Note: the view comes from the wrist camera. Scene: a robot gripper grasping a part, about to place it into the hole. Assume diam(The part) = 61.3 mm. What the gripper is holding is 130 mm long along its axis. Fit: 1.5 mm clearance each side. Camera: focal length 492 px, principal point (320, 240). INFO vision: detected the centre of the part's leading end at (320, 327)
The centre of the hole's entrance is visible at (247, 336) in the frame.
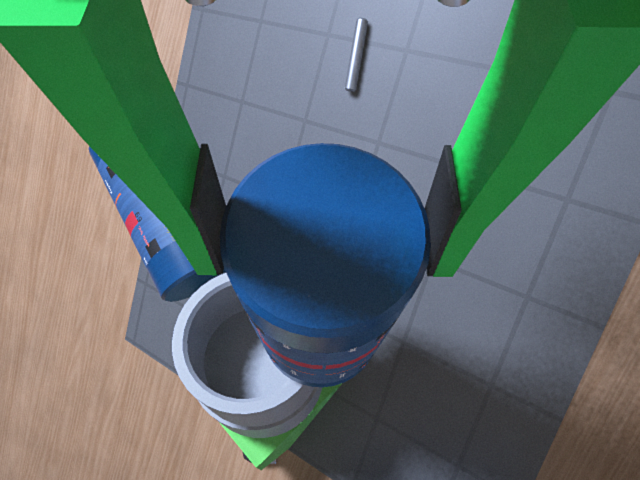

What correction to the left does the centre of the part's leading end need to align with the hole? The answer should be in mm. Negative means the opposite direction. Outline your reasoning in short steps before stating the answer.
Leading end at (320, 327), hole at (247, 336)
Gap along the axis ≈ 3.0 mm
Pushed straight in, it lands at (320, 329)
Its miss has a component of 73.0 px to the right
Scale that way ≈ 1.88 px/mm
Offset = 73.0 / 1.88 = 38.8 mm
=> +38.8
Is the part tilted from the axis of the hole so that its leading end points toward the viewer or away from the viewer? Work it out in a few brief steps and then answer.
Leading end at (320, 327)
50 mm back along its center line: (321, 303)
If it were straight, that would be at (320, 292)
The difference has a component of 10.6 px toward the viewer
At about 2.14 px/mm, that's 10.6 / 2.14 = 5.0 mm
Its back end leans asin(5.0 / 50) = 6° that way, so its leading end points away from the viewer
=> Away
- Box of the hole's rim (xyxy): [186, 280, 307, 397]
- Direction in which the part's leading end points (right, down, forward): [-0.01, 0.38, 0.92]
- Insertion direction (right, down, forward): [0.00, 0.47, 0.88]
